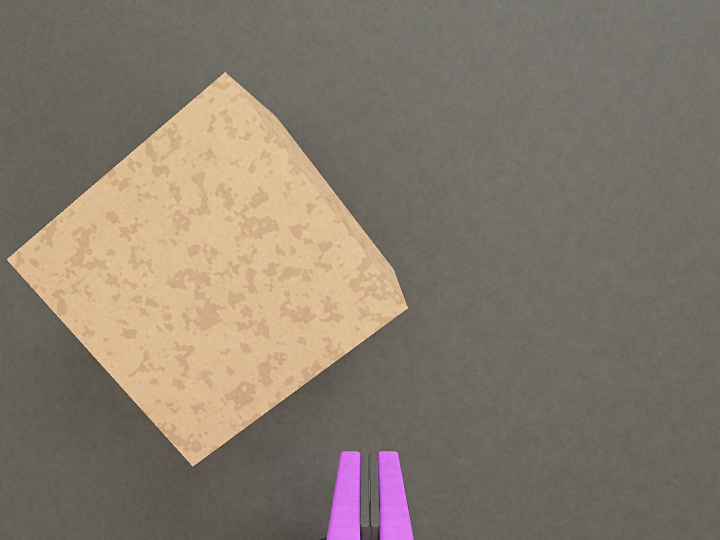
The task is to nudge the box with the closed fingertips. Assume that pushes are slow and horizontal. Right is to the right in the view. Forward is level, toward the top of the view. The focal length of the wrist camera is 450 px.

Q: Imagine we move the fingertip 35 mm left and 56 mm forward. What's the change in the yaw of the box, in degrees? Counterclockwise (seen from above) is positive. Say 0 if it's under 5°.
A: 0

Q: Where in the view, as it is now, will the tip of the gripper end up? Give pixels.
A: (233, 270)

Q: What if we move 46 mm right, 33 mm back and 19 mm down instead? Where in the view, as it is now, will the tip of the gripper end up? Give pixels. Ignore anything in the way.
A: (510, 534)

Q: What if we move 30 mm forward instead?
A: (369, 369)

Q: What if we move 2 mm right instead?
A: (377, 475)

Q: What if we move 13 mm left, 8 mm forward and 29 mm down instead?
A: (330, 398)

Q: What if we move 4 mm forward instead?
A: (369, 460)

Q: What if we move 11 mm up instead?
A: (369, 501)
